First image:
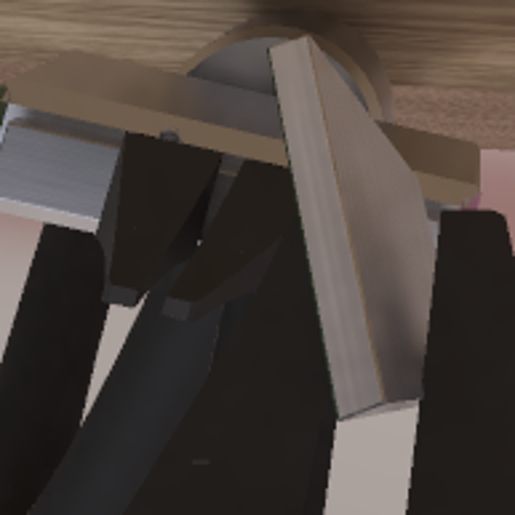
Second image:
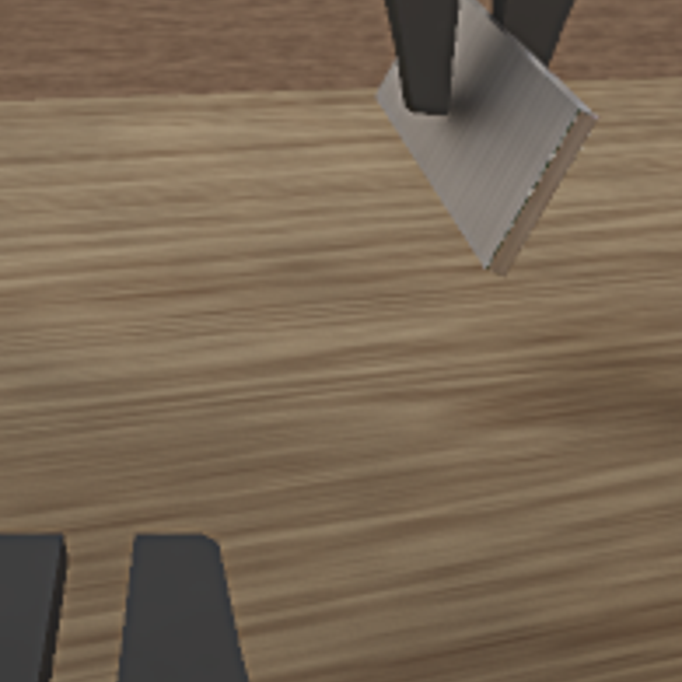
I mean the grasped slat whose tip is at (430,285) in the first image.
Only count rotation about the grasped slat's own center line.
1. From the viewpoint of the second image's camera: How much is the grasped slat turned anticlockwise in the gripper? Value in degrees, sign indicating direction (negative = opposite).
-18
